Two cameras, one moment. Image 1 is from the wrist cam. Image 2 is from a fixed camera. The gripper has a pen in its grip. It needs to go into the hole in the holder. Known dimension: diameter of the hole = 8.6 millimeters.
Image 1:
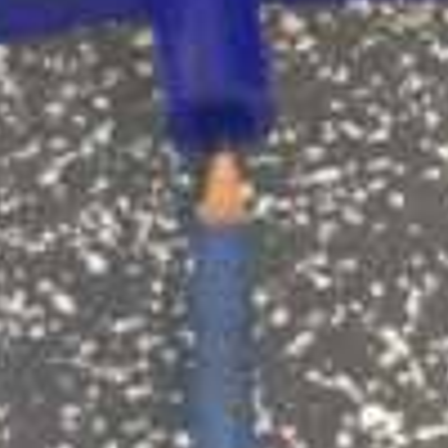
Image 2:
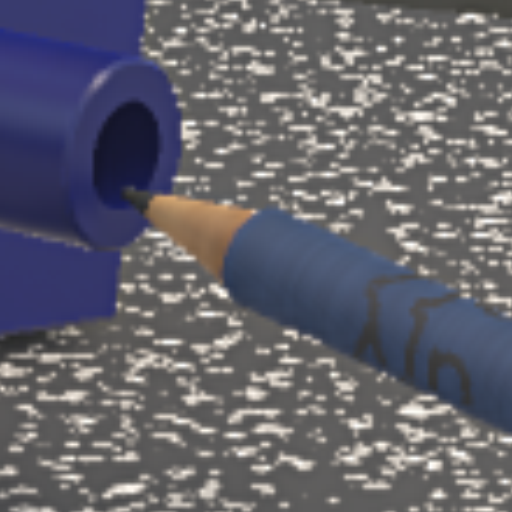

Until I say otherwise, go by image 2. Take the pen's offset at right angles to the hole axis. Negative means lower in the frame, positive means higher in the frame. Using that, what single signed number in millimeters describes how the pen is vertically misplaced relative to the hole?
-3 mm

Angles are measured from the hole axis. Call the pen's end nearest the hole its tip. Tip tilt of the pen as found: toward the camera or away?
As found, the tip is tilted 6° away from the camera.

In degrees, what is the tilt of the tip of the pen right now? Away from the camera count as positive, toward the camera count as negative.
+6°

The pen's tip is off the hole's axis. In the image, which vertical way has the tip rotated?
Up
